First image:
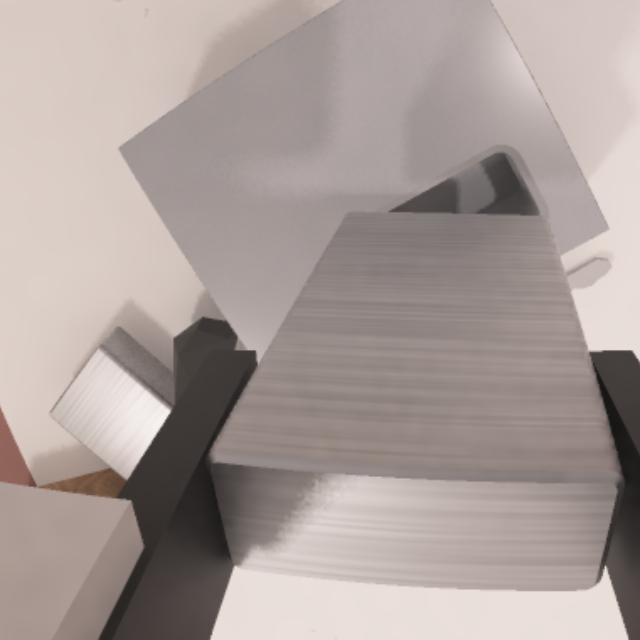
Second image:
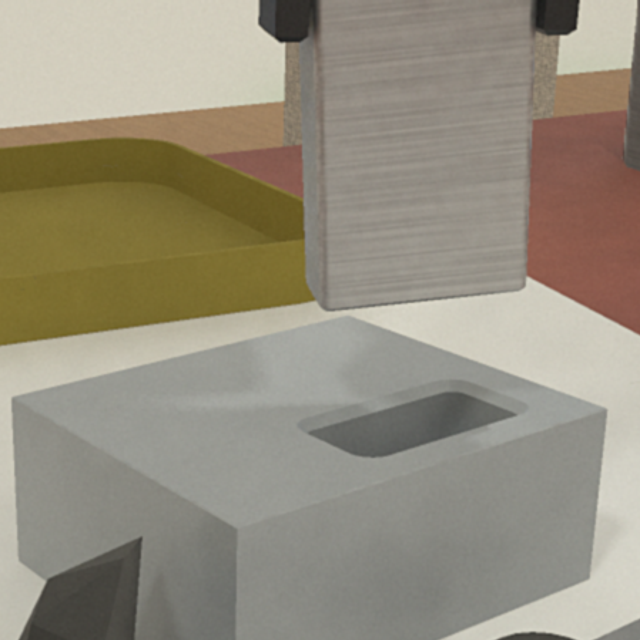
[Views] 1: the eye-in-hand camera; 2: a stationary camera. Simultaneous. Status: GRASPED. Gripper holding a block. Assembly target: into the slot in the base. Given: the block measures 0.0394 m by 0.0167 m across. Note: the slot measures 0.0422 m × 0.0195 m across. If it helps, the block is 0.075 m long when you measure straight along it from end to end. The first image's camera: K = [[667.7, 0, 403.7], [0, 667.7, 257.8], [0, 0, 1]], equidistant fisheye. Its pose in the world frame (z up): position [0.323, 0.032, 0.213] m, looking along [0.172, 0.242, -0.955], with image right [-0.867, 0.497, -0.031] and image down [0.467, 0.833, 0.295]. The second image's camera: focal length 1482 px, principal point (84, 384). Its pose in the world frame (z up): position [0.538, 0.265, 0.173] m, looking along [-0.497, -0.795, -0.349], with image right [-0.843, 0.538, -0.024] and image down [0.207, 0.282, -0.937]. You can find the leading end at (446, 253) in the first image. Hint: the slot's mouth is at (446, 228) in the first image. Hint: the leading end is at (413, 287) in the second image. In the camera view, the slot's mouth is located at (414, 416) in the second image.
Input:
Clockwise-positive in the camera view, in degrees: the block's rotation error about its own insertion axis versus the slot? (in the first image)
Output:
29°
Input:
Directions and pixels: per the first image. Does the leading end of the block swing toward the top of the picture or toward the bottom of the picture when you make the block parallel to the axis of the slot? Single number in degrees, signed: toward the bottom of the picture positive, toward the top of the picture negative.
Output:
4
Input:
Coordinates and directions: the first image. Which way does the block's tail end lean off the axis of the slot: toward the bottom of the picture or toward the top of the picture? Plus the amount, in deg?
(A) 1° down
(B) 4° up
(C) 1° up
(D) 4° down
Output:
D
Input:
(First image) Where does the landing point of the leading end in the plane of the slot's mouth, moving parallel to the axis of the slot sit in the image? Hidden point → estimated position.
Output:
(442, 220)
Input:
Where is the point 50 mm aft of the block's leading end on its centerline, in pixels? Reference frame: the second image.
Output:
(414, 28)
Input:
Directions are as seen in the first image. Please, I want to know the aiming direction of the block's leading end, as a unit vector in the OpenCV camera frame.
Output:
[0.10, -0.37, 0.92]
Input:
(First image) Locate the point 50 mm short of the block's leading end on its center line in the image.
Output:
(428, 396)
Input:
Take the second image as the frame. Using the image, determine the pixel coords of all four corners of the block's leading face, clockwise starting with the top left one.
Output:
(309, 283), (498, 263), (523, 290), (325, 312)
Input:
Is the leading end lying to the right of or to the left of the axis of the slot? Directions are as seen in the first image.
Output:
Left
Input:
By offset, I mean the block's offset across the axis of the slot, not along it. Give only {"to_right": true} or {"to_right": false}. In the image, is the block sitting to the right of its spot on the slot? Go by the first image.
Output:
{"to_right": false}
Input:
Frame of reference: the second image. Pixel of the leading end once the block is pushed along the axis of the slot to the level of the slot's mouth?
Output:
(406, 412)
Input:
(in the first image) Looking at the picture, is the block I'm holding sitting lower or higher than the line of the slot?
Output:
higher
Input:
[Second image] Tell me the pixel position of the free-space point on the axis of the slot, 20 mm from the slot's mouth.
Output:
(419, 320)
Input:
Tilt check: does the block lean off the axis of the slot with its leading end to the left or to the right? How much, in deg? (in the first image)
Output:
Right, 4°
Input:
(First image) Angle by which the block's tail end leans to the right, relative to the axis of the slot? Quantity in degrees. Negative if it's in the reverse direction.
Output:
-4
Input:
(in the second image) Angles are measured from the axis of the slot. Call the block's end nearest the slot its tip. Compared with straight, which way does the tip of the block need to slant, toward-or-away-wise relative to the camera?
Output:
Toward the camera
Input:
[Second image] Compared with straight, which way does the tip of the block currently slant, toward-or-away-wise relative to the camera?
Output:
Away from the camera
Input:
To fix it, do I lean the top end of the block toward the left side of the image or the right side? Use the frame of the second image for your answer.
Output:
Right side
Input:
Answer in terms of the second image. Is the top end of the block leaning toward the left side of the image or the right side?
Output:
Left side
